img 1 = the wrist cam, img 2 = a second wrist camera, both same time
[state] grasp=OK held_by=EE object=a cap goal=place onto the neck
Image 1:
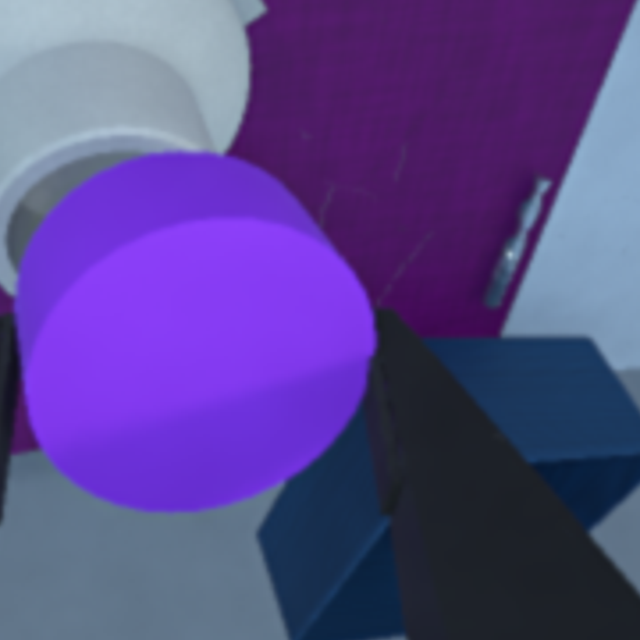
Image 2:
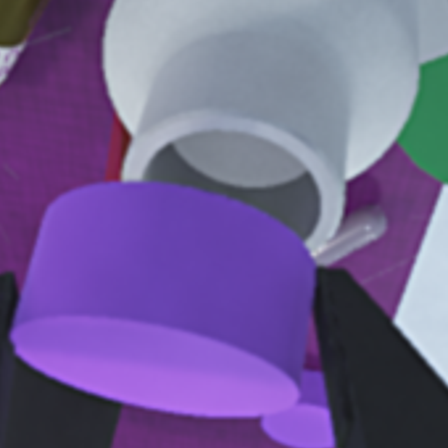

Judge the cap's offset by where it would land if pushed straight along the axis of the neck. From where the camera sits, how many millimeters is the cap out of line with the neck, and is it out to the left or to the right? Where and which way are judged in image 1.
5.4 mm, to the right

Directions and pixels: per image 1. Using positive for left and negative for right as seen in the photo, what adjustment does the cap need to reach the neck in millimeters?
+5.4 mm

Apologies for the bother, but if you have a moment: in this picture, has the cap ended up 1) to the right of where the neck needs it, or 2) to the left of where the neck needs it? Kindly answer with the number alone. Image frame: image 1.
1

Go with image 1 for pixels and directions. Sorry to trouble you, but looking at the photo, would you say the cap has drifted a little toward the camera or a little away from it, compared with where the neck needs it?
away

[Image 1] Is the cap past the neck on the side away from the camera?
Yes

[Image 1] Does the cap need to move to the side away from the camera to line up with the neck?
No

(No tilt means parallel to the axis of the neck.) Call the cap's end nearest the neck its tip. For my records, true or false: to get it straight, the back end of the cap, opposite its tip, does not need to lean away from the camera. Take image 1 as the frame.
False
